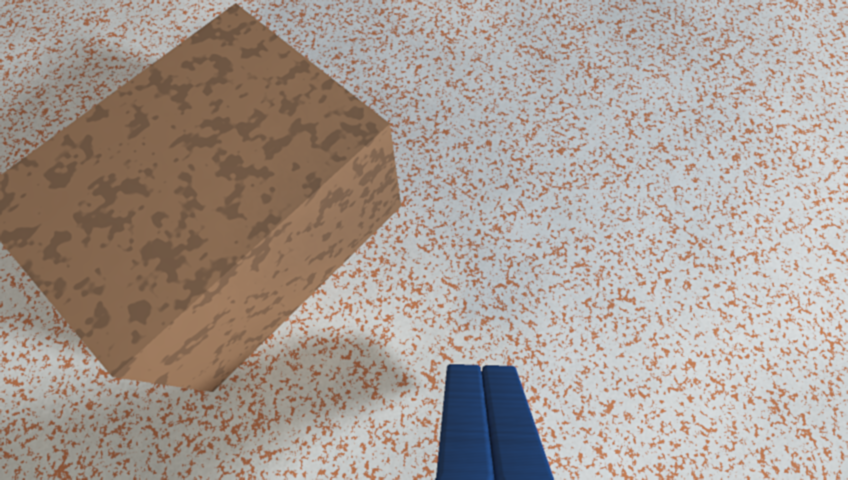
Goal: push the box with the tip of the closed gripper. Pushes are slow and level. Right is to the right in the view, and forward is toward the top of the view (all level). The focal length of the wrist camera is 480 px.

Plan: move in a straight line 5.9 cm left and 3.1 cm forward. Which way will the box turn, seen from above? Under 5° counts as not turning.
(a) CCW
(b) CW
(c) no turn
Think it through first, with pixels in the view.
The push goes from [480, 388] to [219, 251].
In the view, it goes mostly left.
The center of mass is at [223, 203]. Projected to the push's height, it's at [227, 207].
The push's line passes below the center of mass.
Pushing left, below the center of mass, turns it clockwise.
Answer: b

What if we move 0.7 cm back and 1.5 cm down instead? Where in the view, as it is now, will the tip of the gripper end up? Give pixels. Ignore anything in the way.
[475, 425]
